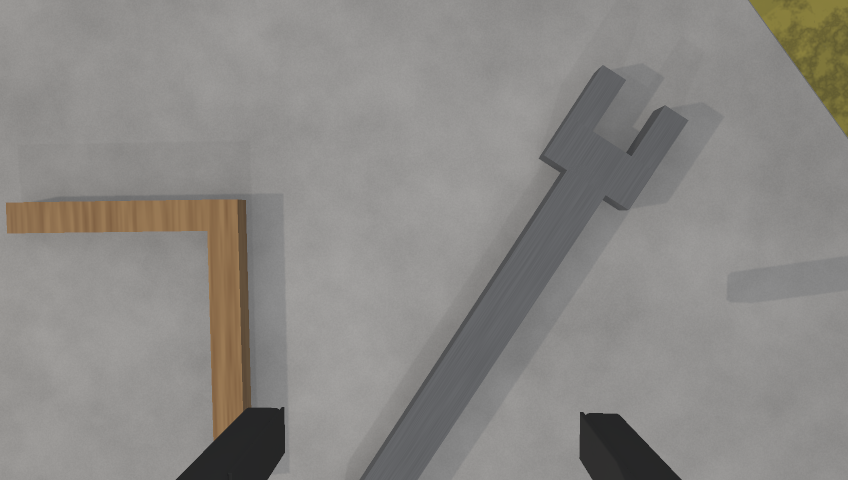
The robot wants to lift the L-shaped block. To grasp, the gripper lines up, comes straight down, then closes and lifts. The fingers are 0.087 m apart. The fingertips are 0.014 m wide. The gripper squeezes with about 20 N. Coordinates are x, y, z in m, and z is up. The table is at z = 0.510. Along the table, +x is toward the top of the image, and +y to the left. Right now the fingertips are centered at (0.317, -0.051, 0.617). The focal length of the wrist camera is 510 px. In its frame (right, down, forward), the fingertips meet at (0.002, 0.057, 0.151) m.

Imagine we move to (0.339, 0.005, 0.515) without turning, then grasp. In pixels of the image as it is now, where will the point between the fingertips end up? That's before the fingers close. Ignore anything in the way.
(318, 302)

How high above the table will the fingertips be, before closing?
0.005 m

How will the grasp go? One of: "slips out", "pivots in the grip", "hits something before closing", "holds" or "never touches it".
hits something before closing

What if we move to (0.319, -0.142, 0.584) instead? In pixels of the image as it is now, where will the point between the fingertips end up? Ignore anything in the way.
(685, 389)

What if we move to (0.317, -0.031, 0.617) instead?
(363, 431)

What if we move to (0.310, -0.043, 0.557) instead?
(412, 388)

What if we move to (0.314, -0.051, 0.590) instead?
(432, 408)

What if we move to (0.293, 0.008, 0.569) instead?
(282, 439)

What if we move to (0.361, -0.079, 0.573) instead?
(506, 268)
